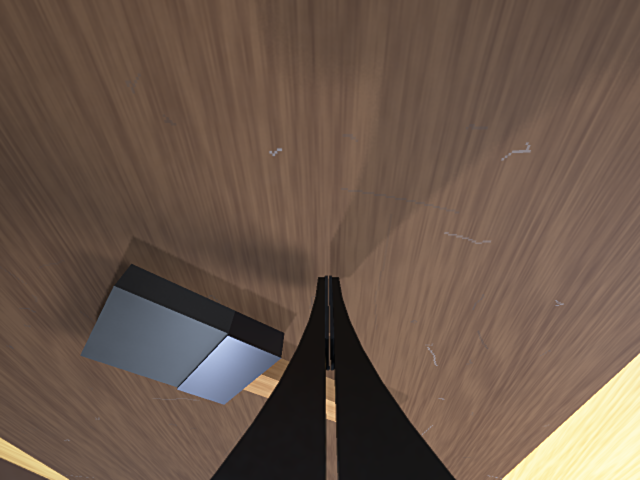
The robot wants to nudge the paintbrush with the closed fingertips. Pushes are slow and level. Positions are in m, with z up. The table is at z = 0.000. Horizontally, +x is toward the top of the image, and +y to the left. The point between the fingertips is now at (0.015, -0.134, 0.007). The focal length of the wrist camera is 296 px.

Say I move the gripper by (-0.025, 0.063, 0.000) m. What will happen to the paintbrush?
It slides, and turns counterclockwise by about 15° (seen from above).

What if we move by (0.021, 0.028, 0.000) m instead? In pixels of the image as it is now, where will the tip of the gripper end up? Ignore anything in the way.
(247, 248)

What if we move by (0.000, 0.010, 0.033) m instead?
(295, 373)

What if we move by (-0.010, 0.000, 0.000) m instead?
(328, 308)

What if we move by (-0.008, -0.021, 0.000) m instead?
(381, 305)
